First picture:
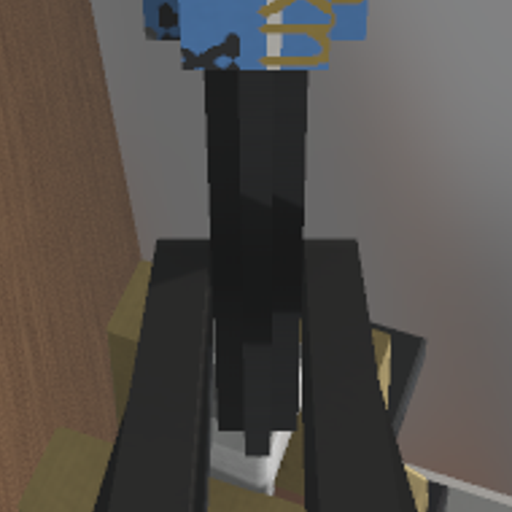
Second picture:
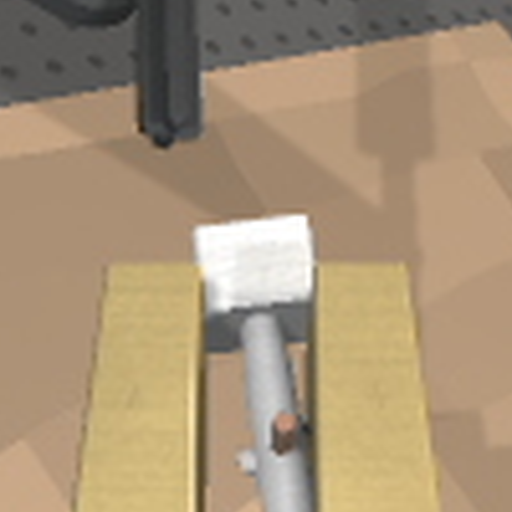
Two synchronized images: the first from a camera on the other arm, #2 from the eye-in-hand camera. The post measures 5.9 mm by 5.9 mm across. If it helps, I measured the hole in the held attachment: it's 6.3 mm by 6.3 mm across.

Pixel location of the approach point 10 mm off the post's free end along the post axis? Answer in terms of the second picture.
(173, 231)
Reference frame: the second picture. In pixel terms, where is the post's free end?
(170, 137)
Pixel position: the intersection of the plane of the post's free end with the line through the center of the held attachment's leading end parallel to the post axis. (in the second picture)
(244, 164)
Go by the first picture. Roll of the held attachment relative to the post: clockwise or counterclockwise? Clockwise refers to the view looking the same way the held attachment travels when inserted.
Counterclockwise
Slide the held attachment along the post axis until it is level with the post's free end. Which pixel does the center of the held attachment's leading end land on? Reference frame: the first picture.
(223, 324)
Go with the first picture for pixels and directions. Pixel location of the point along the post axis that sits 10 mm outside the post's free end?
(258, 485)
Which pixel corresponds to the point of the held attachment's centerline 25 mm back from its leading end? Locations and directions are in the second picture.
(285, 493)
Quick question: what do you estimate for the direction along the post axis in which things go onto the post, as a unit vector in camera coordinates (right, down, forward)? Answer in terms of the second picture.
[-0.05, -0.93, 0.35]
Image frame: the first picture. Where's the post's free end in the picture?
(258, 424)
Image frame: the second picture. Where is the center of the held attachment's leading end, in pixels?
(249, 244)
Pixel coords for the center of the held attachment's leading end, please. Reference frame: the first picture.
(224, 381)
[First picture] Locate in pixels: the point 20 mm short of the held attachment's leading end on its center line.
(228, 474)
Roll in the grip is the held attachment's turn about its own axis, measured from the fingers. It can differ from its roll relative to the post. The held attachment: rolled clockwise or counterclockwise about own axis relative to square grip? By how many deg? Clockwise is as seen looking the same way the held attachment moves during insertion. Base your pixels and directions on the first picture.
0°
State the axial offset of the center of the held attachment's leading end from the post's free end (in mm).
8.8 mm
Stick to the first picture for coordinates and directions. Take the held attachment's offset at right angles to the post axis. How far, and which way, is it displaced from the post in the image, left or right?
2.5 mm left
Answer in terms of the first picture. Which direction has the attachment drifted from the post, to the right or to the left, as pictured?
It has drifted to the left.
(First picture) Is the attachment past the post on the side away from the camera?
Yes
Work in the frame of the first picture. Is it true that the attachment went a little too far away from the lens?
Yes
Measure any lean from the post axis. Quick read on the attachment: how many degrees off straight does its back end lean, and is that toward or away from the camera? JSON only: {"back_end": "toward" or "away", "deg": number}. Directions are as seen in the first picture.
{"back_end": "away", "deg": 5}
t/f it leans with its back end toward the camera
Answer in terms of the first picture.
false
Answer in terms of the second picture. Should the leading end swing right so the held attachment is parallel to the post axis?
Yes
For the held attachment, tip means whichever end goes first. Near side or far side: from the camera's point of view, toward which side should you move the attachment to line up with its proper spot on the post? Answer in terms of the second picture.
Near side
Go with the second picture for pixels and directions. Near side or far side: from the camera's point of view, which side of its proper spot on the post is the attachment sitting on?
Far side
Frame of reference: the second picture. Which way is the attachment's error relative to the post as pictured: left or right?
Right
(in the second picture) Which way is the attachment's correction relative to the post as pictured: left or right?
Left
